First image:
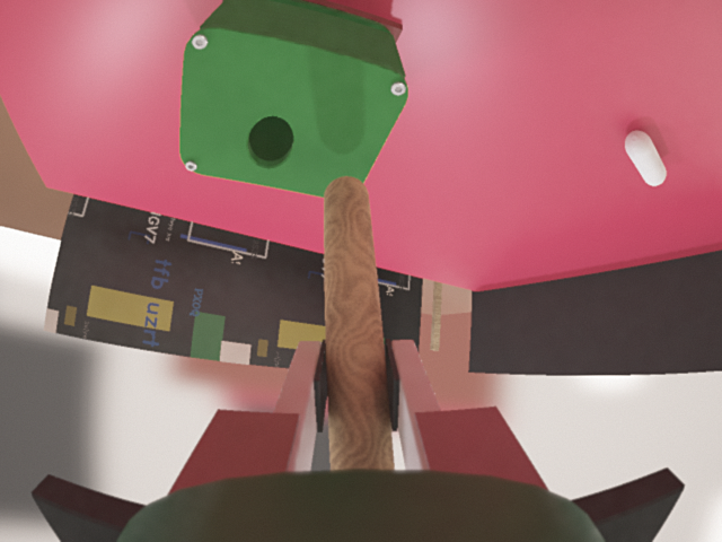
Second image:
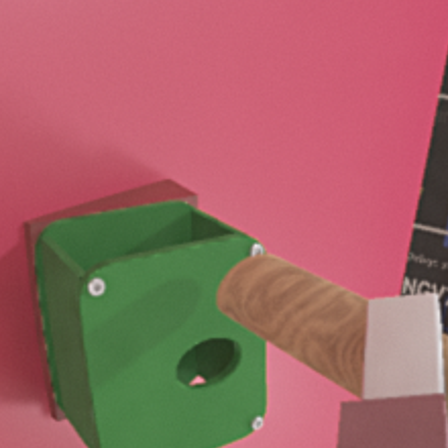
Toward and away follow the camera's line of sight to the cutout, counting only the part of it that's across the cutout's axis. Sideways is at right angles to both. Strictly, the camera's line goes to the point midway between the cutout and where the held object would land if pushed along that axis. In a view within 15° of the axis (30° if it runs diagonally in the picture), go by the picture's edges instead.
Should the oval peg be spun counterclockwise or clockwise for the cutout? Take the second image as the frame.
Clockwise
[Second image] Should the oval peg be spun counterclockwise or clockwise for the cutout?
Clockwise
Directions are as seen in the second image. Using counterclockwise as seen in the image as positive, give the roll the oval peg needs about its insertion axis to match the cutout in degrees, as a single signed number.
-20
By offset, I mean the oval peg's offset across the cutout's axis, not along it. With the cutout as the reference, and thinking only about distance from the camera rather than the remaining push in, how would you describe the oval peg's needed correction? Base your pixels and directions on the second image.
Further from the camera
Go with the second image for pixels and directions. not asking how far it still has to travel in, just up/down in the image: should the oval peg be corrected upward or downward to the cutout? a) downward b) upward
a
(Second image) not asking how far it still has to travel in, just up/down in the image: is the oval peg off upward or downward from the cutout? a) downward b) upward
b
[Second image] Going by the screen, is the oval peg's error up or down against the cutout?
The error is up on the screen.
